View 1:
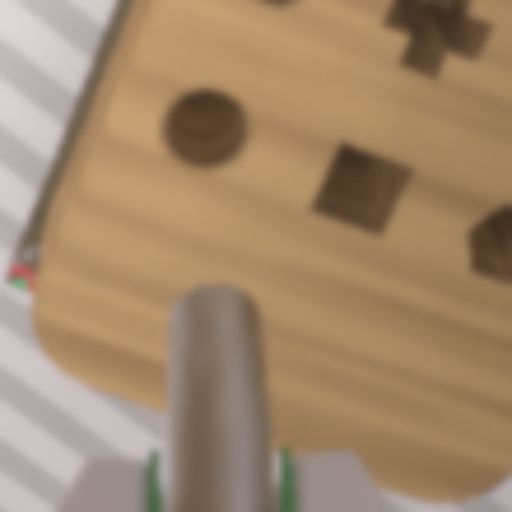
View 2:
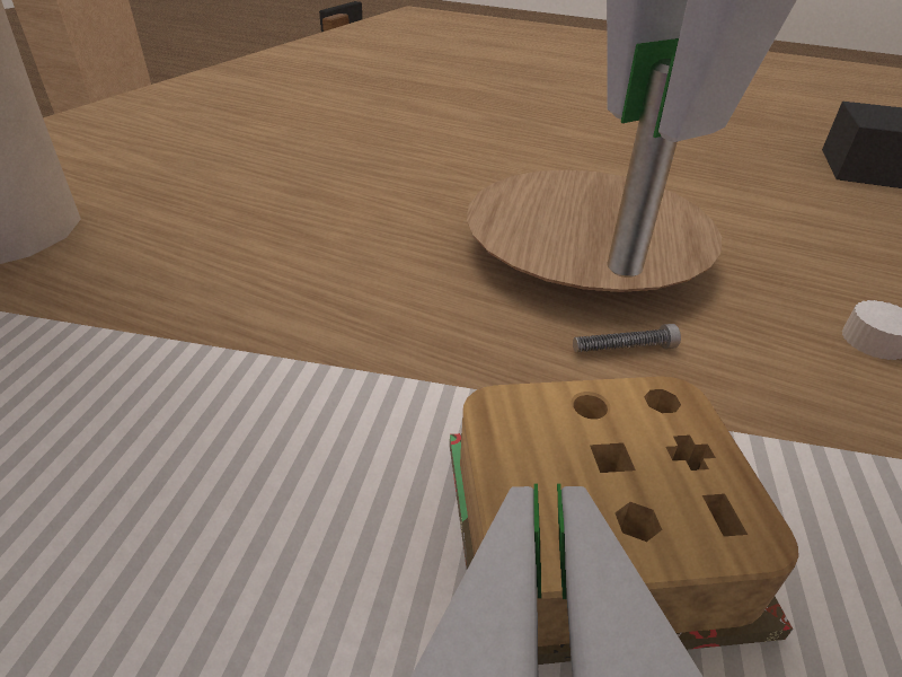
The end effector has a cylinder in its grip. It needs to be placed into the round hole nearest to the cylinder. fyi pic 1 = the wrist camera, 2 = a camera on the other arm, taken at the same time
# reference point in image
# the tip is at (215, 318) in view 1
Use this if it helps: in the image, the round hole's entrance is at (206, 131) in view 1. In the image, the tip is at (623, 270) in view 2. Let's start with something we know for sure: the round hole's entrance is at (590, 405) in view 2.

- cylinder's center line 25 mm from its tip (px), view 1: (219, 477)
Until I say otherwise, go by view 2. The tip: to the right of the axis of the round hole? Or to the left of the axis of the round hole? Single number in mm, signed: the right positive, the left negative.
0
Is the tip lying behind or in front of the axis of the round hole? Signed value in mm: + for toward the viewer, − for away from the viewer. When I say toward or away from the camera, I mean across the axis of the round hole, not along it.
0
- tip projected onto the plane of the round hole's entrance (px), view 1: (210, 133)
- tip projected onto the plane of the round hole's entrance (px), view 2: (591, 406)
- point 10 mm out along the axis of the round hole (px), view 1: (207, 167)
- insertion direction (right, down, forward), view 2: [-0.03, 0.78, 0.62]
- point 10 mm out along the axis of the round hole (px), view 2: (597, 377)
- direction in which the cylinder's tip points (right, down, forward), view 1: [0.12, -0.32, 0.94]
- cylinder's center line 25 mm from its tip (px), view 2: (649, 165)
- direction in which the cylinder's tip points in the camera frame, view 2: [-0.03, 0.78, 0.62]
